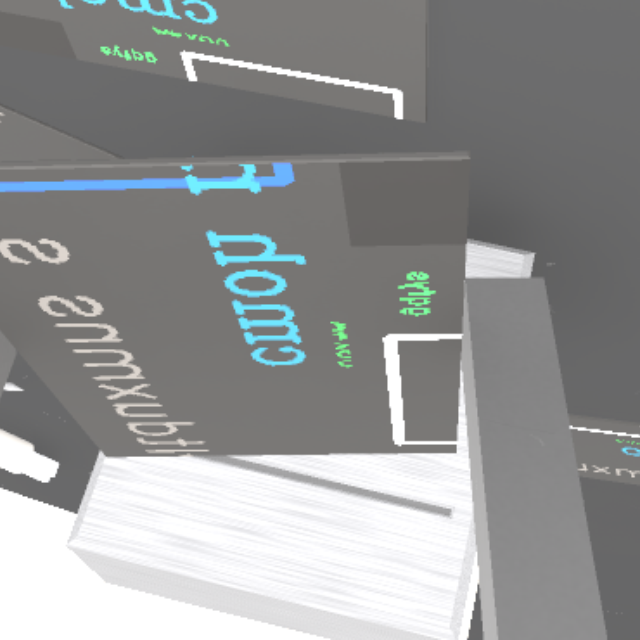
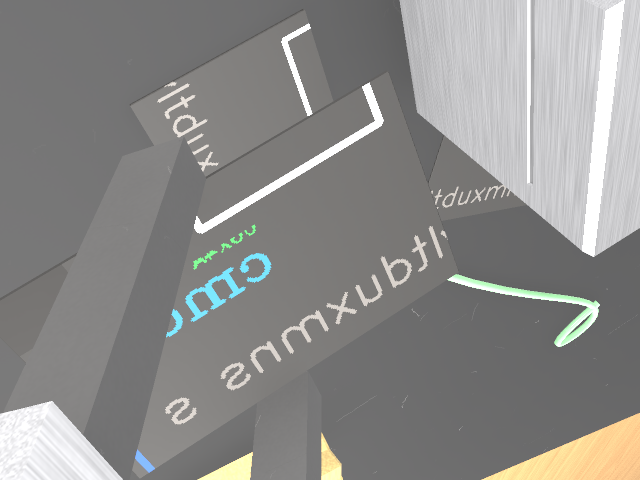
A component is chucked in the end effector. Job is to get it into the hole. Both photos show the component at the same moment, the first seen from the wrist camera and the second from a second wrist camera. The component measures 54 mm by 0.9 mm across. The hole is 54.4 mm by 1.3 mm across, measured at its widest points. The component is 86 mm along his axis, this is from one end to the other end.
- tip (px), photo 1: (280,452)
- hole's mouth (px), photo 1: (303,477)
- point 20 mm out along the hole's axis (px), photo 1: (295,443)
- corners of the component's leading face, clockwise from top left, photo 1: (116,451), (447,447), (447,453), (115,457)
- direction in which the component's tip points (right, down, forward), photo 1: [0.04, 0.47, 0.88]
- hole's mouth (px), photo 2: (530,100)
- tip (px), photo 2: (427,181)
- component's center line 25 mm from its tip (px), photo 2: (328,242)
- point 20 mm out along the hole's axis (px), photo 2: (457,142)
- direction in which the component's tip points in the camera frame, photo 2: [0.84, -0.52, 0.13]
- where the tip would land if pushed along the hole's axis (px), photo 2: (546,112)
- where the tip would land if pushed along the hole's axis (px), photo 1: (294,504)
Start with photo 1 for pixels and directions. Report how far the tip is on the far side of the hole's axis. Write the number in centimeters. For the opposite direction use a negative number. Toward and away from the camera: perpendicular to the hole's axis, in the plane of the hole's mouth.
-0.45
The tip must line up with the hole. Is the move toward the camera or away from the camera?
away
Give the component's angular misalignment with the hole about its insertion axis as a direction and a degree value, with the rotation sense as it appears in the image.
anticlockwise 13 deg
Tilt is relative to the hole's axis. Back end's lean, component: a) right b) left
b
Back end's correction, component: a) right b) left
a
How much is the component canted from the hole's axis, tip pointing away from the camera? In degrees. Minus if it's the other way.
-1
